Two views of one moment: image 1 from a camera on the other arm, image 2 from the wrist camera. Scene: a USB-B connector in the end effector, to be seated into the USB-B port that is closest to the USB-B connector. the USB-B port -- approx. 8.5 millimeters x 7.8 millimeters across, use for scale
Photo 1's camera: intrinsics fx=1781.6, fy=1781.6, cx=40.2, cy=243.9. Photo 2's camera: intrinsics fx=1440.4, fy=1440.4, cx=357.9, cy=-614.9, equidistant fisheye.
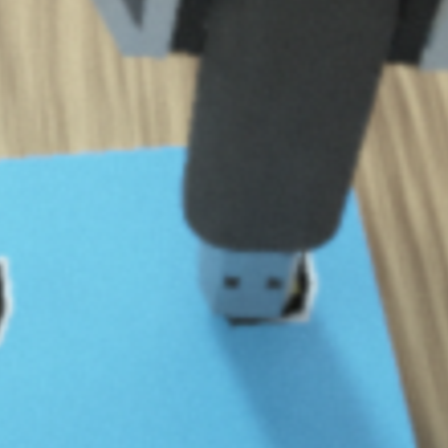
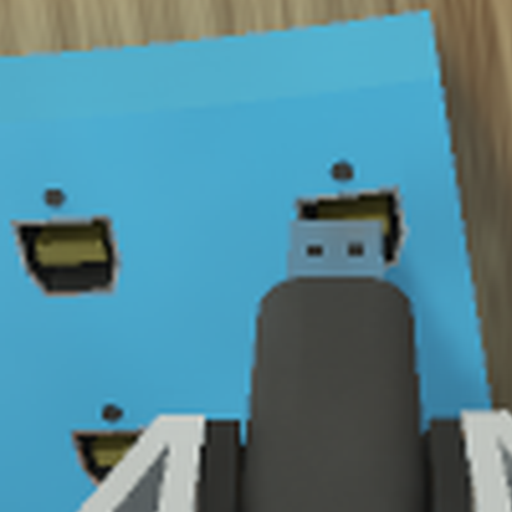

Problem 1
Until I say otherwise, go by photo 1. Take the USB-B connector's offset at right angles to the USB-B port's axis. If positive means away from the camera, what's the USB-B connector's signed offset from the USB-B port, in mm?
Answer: -2 mm
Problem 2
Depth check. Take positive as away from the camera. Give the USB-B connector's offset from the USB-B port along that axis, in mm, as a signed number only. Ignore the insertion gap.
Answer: -2
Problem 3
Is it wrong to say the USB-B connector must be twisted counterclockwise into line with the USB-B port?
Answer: No
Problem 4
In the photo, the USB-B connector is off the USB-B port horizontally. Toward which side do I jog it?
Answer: The right side
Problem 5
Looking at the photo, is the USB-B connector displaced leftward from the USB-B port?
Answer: Yes
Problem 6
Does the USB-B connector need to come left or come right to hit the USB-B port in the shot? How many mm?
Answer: Right, 1 mm
